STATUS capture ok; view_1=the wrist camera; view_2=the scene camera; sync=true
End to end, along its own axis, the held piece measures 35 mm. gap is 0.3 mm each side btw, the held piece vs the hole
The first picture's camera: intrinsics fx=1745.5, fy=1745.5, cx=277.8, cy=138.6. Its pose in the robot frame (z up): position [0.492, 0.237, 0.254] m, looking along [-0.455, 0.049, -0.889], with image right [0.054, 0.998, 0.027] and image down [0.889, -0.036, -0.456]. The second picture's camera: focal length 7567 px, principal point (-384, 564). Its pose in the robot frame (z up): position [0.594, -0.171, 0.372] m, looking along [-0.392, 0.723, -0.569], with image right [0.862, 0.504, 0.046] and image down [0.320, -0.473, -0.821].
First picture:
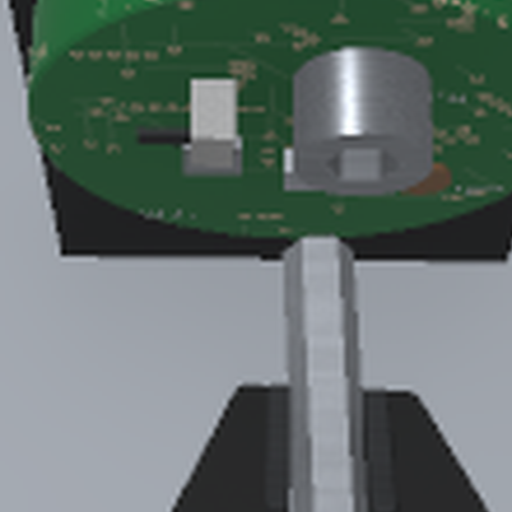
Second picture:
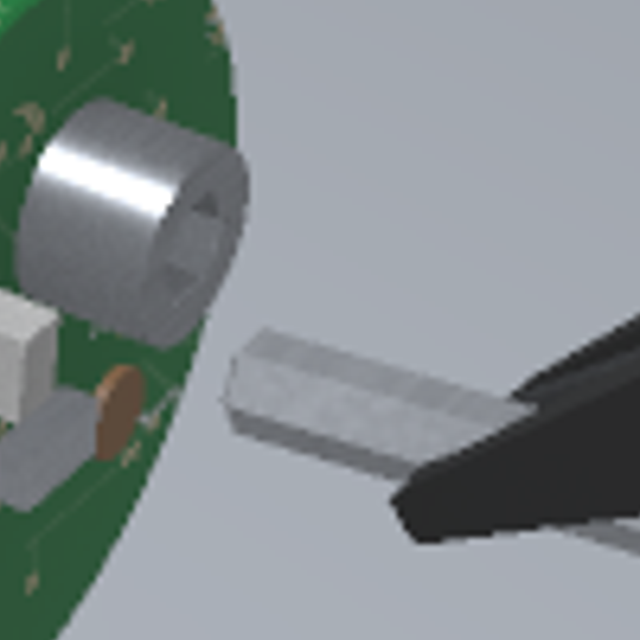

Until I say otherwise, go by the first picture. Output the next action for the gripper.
Swing the held piece's tail end 2.4° left and 3.6° farther from the camera, pivoting on its tip. Move the held piece 5.1 mm right and 5.6 mm closer to the camera. Then push it straight in.
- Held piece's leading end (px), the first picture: (317, 248)
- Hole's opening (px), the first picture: (362, 166)
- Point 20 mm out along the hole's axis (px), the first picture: (366, 336)
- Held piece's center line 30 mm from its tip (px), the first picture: (331, 509)
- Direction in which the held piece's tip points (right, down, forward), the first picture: [-0.03, -0.86, 0.51]
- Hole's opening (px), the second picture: (195, 247)
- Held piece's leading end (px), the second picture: (243, 379)
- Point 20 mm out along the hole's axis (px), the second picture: (438, 339)
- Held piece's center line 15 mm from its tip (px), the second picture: (431, 435)
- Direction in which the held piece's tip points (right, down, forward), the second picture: [-0.85, -0.28, 0.44]
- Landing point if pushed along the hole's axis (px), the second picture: (154, 344)
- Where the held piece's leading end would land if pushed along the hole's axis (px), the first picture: (317, 188)
